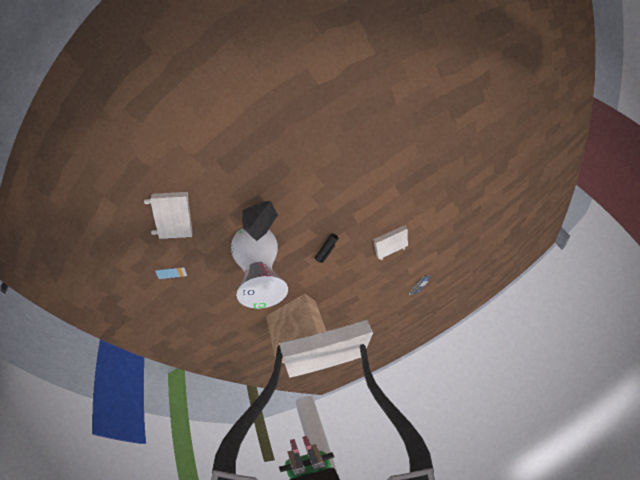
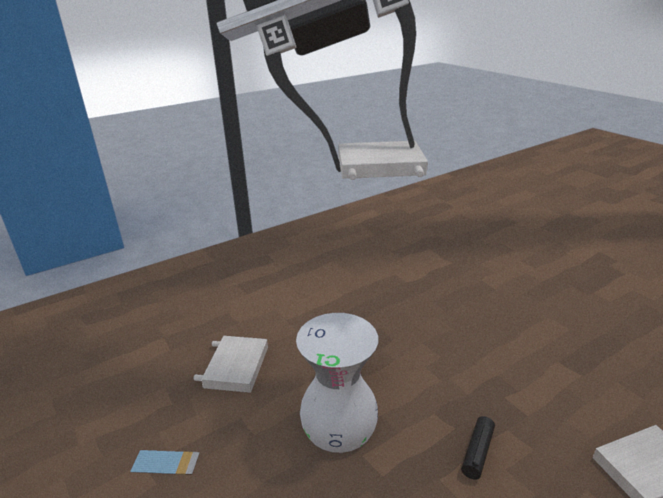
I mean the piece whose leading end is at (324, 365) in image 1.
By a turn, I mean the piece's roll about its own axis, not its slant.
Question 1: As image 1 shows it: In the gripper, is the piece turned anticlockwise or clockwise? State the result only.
Anticlockwise
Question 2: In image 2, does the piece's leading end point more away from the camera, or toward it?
Toward
